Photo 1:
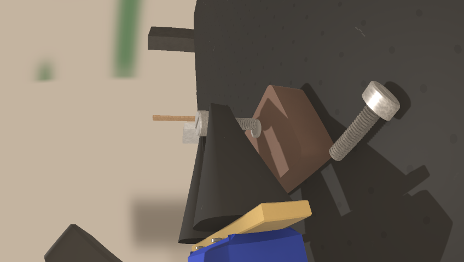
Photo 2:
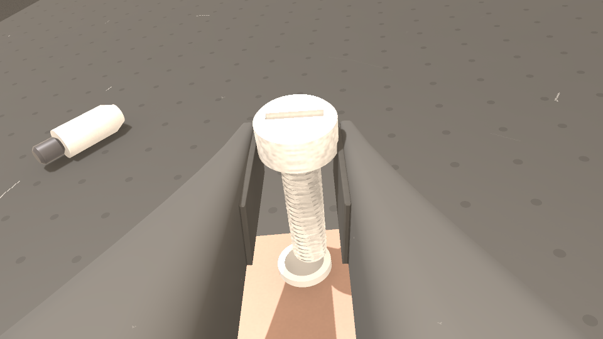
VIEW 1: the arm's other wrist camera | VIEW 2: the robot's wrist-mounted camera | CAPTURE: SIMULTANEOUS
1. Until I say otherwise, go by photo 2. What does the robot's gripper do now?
Swing the gripped part's rear end 3° to the left and 4° away from the viewer, pivoting on its leading end. Shift the gripped part 2.3 mm to the left and 2.9 mm toward the viewer. Then guide it straight in.
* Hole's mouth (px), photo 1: (254,128)
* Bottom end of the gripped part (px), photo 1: (253,124)
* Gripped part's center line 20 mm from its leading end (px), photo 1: (231,123)
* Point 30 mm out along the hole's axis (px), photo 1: (219,127)
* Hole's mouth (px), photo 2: (304,260)
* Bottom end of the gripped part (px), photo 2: (310,249)
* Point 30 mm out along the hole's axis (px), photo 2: (287,178)
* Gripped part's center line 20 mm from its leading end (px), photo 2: (304,201)
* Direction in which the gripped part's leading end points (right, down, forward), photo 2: [0.09, 0.75, 0.65]
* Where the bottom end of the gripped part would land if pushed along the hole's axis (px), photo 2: (310,251)
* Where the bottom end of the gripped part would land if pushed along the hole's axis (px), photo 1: (254,124)
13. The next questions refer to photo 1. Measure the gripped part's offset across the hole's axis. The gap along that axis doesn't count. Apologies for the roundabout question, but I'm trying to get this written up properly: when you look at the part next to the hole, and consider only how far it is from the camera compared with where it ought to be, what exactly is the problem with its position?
It's too far from the camera
